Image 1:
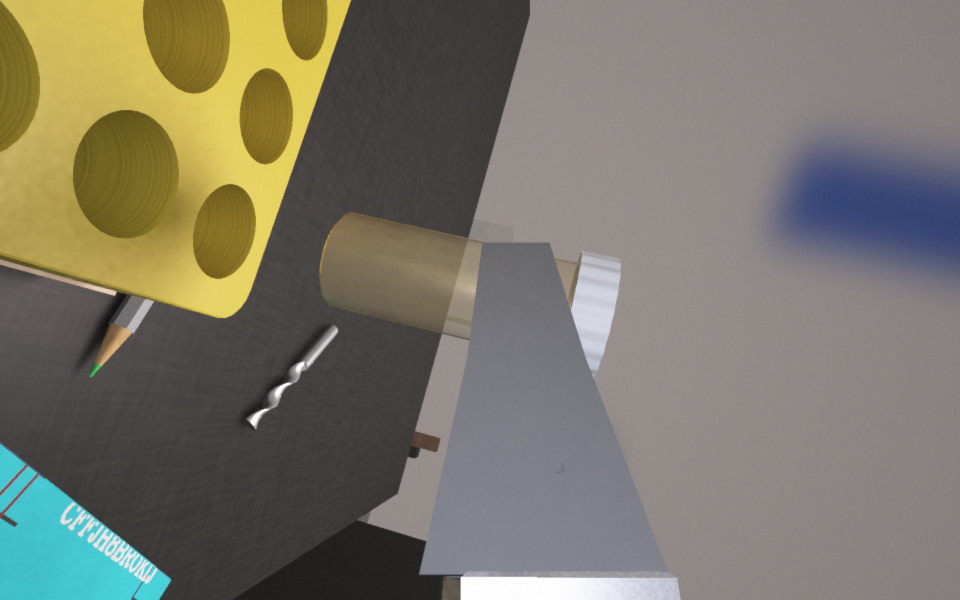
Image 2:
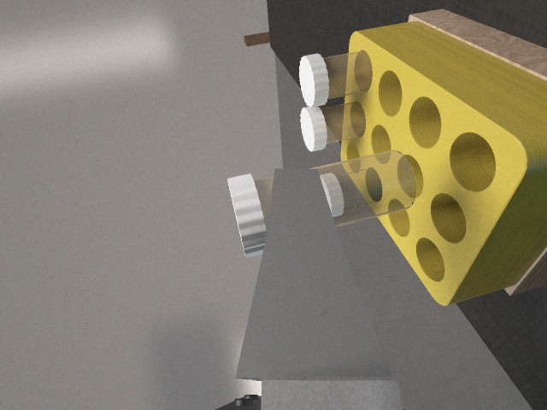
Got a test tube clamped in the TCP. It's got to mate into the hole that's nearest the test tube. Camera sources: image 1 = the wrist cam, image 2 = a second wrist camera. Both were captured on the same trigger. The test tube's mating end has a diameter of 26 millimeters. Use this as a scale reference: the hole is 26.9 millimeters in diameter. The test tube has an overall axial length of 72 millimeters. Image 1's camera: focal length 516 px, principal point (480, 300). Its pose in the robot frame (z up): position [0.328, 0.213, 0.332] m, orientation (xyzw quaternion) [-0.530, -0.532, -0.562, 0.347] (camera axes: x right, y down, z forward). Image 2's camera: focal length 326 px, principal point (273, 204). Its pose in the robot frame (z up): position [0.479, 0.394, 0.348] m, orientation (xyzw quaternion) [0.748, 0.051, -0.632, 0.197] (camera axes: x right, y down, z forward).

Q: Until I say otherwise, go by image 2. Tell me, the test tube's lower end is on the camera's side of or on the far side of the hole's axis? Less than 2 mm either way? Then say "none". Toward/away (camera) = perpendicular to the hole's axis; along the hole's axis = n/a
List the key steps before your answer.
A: Image 2: leading end at (400, 179), hole at (470, 162)
Image 1: leading end at (340, 259), hole at (227, 232)
Let g be the gap along the axis, d the offset away from image 2's camera, and s the offset downward in image 2
s ≈ 0.0 mm
In image 2 it looks 26.5 mm out along the axis: 0.78 g + 0.63 d = 26.5
In image 1 it looks 28.2 mm out along the axis: 0.83 g - 0.32 d - 0.46 s = 28.2
Solving: g = 34.0 mm, d = 0.0 mm
So: none
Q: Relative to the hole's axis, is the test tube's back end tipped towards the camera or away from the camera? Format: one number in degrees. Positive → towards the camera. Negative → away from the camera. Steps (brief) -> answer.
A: If it were straight, the test tube would be seen about 61° from end-on
It's seen about 61° from end-on
Its back end leans 61 - 61 = 0°
So: 0
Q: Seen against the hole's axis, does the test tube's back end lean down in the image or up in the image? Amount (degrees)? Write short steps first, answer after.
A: Leading end at (400, 179)
50 mm back along its center line: (288, 205)
If it were straight, that would be at (288, 206)
The difference has a component of 0.4 px up in the image
At about 2.43 px/mm, that's 0.4 / 2.43 = 0.2 mm
Its back end leans asin(0.2 / 50) = 0° that way
So: 0°
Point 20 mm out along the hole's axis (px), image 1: (292, 247)
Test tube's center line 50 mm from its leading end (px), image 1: (519, 301)
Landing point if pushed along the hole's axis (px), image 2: (470, 162)
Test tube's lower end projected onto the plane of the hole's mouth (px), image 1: (227, 232)
